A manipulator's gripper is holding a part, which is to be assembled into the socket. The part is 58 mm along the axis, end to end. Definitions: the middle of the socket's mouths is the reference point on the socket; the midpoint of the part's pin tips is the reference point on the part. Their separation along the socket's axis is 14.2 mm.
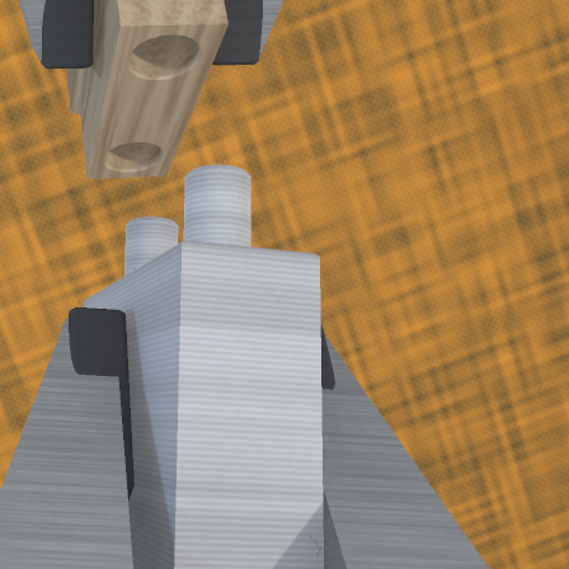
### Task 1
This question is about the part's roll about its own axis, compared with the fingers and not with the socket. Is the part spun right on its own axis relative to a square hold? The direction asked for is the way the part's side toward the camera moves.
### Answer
Yes
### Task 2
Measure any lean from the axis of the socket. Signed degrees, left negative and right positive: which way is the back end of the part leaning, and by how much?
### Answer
-9°
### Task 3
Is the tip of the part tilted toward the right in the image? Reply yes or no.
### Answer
yes
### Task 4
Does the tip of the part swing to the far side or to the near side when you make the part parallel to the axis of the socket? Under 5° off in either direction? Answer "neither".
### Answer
Far side
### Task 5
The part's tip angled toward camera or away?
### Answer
toward
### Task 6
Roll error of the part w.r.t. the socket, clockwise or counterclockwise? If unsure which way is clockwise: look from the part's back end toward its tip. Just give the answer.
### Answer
Clockwise
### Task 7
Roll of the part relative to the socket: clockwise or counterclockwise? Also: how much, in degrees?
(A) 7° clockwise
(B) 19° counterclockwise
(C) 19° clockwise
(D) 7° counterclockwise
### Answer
A
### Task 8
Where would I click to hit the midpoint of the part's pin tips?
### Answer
(181, 200)
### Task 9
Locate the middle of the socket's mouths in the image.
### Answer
(147, 113)
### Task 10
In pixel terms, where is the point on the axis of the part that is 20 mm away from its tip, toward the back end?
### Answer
(177, 345)
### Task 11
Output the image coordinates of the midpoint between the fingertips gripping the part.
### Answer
(184, 350)
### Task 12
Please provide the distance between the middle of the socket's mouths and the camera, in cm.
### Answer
11.9 cm
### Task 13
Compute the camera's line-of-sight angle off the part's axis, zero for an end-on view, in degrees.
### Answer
74
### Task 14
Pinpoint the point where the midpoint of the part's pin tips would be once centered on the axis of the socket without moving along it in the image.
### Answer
(159, 201)
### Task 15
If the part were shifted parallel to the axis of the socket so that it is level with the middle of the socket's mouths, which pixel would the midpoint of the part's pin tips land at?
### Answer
(168, 112)
